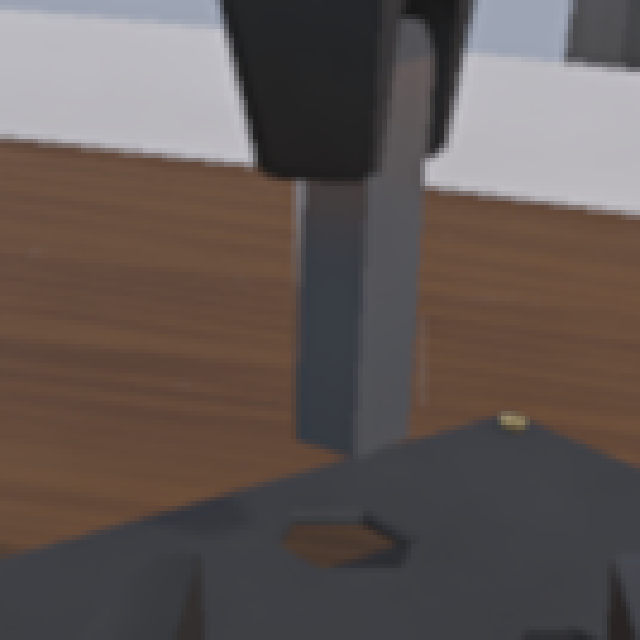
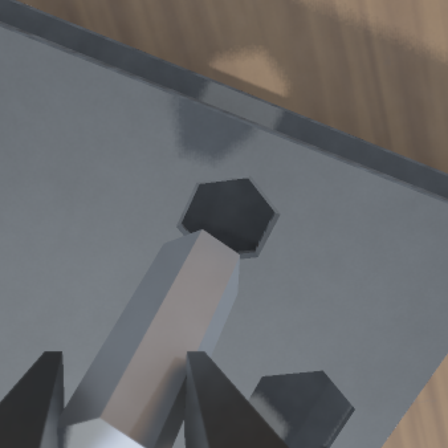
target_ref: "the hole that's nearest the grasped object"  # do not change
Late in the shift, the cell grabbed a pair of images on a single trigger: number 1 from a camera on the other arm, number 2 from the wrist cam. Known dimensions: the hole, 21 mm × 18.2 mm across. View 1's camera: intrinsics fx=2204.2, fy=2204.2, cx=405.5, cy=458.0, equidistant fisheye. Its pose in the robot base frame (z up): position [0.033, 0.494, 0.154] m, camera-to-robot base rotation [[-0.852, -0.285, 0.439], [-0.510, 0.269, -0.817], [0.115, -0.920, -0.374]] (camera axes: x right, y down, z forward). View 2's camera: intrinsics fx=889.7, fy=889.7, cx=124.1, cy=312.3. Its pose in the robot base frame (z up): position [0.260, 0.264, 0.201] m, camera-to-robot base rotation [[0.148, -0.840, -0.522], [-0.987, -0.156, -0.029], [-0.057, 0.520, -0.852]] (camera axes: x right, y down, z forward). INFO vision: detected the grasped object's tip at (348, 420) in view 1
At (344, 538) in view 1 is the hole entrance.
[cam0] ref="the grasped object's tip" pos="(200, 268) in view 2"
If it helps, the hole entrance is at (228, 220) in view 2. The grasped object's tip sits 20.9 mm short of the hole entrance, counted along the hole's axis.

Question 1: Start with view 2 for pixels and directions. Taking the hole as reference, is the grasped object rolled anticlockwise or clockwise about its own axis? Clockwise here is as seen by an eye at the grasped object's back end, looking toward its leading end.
anticlockwise
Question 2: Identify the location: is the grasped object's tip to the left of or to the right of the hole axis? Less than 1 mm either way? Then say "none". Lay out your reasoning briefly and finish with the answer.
Leading end at (200, 268), hole at (228, 220)
Gap along the axis ≈ 20.9 mm
Pushed straight in, it lands at (199, 223)
Its miss has a component of 28.9 px to the left
Scale that way ≈ 4.54 px/mm
Offset = 28.9 / 4.54 = 6.4 mm
=> left
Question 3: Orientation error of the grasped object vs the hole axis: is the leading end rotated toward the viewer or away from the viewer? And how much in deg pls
1° toward
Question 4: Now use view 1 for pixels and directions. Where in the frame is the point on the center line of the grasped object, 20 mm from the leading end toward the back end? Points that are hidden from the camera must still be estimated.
(354, 300)
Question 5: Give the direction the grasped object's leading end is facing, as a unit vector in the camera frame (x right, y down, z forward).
[-0.05, 0.79, 0.61]
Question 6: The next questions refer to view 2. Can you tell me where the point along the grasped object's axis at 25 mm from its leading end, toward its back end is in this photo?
(165, 337)
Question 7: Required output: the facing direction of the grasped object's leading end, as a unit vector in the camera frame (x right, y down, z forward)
[0.32, -0.53, 0.78]
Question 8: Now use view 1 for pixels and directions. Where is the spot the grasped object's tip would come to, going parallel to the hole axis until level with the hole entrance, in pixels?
(333, 555)
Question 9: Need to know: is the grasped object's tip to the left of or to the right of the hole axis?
left
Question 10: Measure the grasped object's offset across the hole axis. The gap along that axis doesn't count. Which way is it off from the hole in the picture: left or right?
Left
